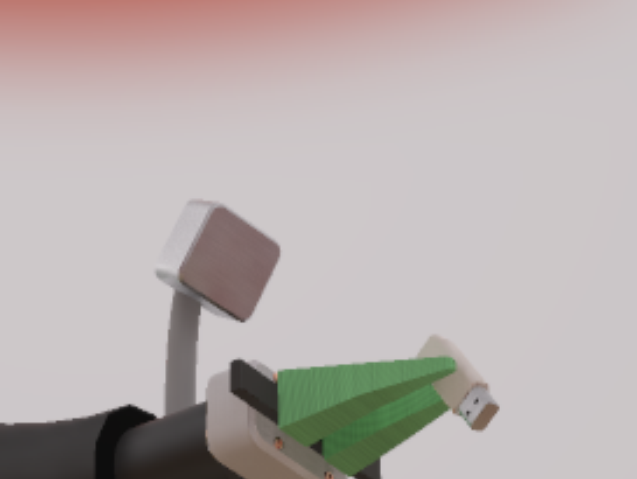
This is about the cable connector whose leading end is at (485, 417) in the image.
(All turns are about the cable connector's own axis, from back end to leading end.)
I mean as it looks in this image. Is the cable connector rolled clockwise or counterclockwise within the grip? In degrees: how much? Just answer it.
Counterclockwise, 15.6°
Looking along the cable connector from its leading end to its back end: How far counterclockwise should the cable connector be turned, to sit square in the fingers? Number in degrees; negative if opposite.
-15.6
